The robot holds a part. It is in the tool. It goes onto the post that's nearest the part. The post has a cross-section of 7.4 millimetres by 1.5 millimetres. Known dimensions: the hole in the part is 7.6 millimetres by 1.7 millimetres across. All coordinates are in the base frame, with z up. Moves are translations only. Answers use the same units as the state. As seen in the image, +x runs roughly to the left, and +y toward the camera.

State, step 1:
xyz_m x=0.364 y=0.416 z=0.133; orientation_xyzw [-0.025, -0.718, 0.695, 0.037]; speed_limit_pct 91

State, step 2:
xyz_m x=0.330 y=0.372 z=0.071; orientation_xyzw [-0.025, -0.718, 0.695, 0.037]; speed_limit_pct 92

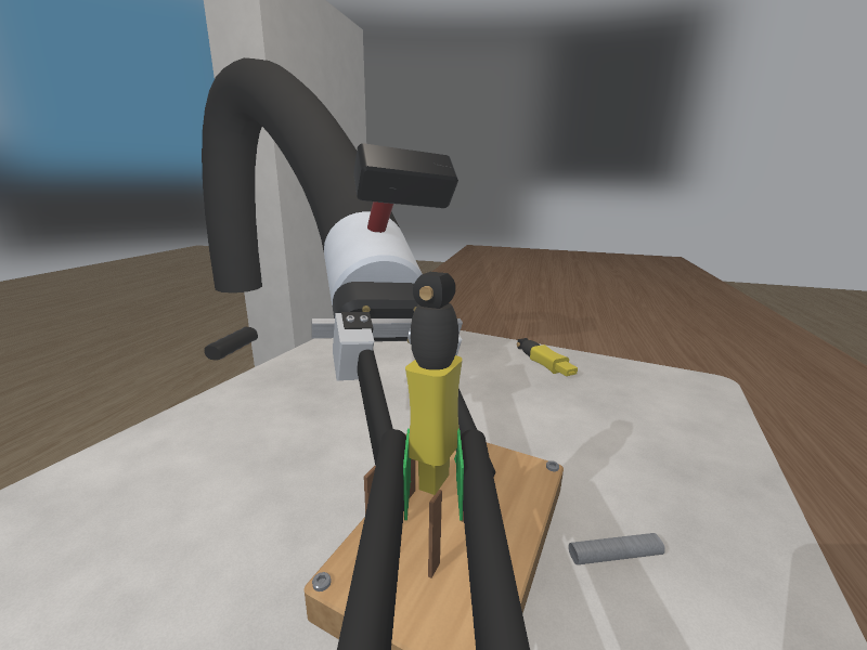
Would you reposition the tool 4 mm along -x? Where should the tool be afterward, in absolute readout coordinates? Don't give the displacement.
x=0.326 y=0.372 z=0.071

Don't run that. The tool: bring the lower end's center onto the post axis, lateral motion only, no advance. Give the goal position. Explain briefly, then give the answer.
Now at x=0.330 y=0.372 z=0.071
Move by x=-0.001 y=-0.001 z=0.000
x: 0.330 - 0.001 = 0.329
y: 0.372 - 0.001 = 0.371
z: 0.071 + 0.000 = 0.071
Final answer: x=0.329 y=0.371 z=0.071
